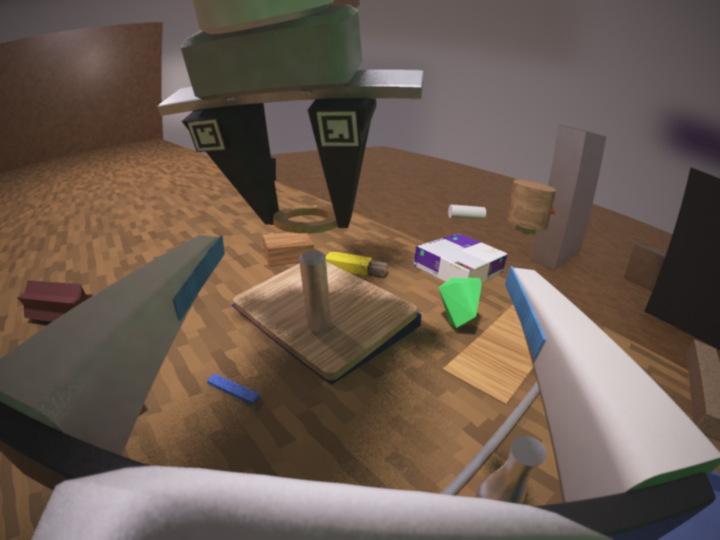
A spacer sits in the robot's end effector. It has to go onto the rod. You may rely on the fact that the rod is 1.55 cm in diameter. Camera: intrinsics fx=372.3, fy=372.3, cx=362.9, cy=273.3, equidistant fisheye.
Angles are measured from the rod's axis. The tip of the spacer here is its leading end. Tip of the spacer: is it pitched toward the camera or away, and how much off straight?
Toward, 5°

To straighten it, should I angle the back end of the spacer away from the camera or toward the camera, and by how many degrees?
Toward the camera, 5 degrees

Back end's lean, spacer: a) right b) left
a

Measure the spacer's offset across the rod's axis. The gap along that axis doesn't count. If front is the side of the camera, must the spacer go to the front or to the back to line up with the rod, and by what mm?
To the front, 6.6 mm.

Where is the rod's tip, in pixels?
(312, 254)

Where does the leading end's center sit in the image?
(307, 222)

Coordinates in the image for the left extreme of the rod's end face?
(301, 255)

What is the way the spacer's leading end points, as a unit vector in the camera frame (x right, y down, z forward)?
[-0.04, 0.89, 0.45]

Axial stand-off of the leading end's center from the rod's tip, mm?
17.5 mm

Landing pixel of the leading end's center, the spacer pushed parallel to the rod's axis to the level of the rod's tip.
(310, 249)

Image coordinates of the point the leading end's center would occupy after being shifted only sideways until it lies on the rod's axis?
(309, 226)
